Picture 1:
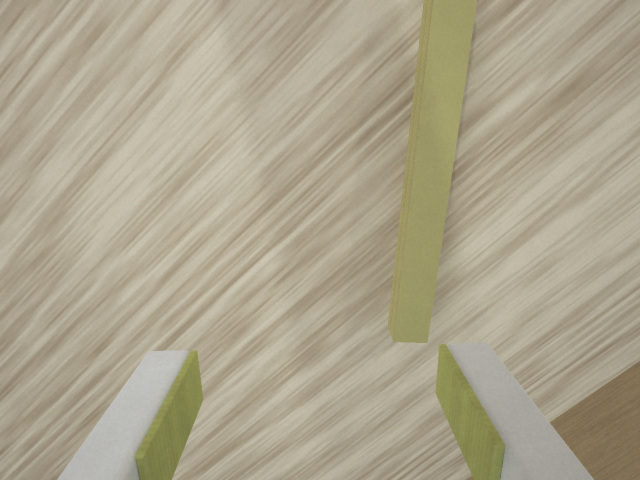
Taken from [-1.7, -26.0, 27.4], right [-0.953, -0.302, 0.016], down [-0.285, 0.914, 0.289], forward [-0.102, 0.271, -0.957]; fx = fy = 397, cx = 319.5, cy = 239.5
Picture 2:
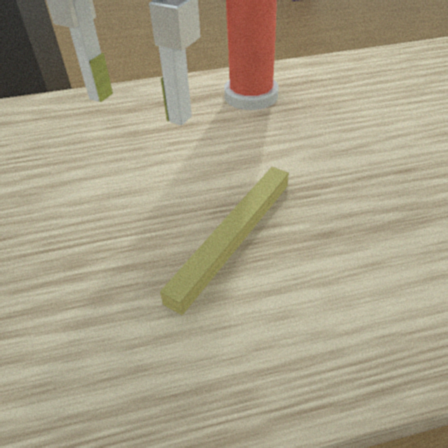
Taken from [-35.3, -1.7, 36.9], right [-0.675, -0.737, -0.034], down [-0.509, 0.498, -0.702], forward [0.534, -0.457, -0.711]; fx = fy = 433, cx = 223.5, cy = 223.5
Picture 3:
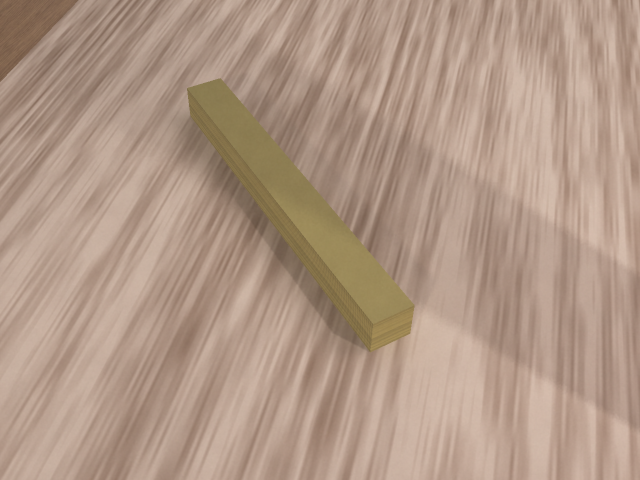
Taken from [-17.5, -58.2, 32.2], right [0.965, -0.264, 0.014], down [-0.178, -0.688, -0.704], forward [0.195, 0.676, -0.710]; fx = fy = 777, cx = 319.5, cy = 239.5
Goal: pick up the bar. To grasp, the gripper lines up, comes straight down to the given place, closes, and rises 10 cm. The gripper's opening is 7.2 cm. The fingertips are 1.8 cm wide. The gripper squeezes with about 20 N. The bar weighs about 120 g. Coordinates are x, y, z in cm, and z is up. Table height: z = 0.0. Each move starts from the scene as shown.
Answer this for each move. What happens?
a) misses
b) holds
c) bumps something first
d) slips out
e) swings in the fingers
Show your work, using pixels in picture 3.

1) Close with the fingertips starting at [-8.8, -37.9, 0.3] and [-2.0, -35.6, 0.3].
Open fingertips: [372, 381] and [482, 318]
Their height above the table: 0.3 cm
Way in: clear.
Between the pads: nothing. They close 0.6 cm to the side of it.
Answer: a

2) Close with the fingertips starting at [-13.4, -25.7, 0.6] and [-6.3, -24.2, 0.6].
Open fingertips: [232, 225] and [341, 189]
Their height above the table: 0.6 cm
Way in: clear.
The fingers overlap it by 1.7 cm from their tips.
Width at the pads: 2.5 cm
Once gripped, the pads press on it head-on.
Weight: about 120 g
Center of mass: [284, 195], 0.4 cm horizontally from the middle of where it's gripped
The pads can hold that.
Answer: b

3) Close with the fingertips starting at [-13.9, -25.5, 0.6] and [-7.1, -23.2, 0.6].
Open fingertips: [223, 224] and [325, 180]
Their height above the table: 0.6 cm
Way in: clear.
The fingers overlap it by 1.7 cm from their tips.
Width at the pads: 2.5 cm
Once gripped, the pads press on it head-on.
Weight: about 120 g
Center of mass: [284, 195], 0.3 cm horizontally from the middle of where it's gripped
The pads can hold that.
Answer: b
